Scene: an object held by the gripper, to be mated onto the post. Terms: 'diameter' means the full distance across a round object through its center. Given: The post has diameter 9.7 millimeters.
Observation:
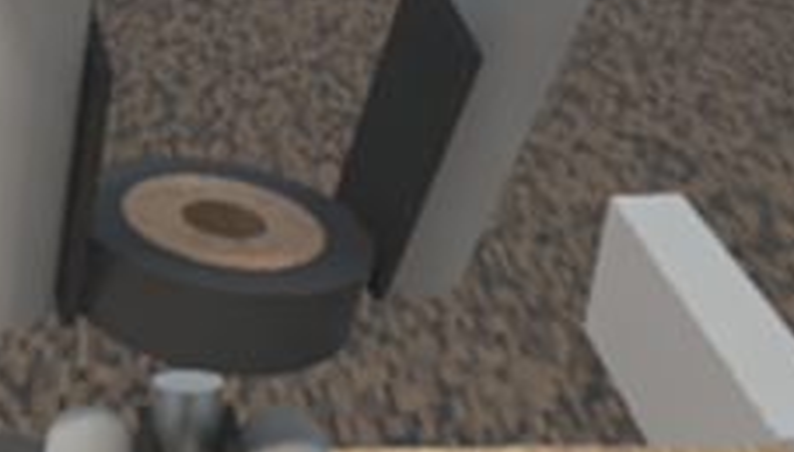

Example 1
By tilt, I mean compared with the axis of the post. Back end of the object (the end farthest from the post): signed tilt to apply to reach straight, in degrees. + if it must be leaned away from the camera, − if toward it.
14°
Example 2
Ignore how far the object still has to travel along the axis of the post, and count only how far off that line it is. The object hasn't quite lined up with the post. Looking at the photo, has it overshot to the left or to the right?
It has overshot to the right.
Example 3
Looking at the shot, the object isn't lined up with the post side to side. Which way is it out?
Right
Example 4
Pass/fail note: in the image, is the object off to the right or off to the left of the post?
Off to the right
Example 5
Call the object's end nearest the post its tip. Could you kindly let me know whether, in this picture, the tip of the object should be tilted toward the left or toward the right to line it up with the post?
The tip should be tilted toward the right.
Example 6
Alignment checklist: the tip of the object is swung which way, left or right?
left
